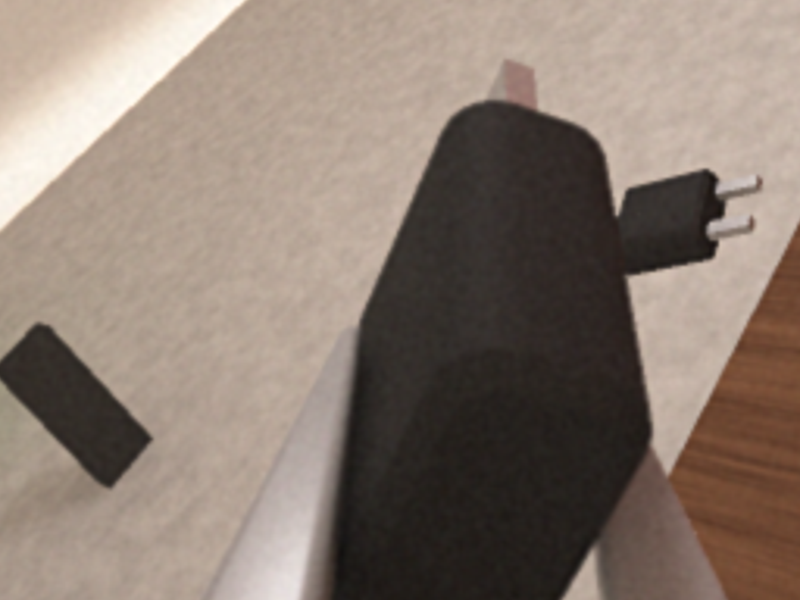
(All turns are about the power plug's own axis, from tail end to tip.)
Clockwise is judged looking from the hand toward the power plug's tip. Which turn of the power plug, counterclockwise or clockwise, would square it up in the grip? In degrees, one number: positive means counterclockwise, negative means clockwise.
21
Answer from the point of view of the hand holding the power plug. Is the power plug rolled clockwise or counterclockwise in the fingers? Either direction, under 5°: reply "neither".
clockwise
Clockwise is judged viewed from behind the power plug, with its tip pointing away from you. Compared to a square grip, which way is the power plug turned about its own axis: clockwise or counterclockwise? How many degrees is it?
clockwise, 21°
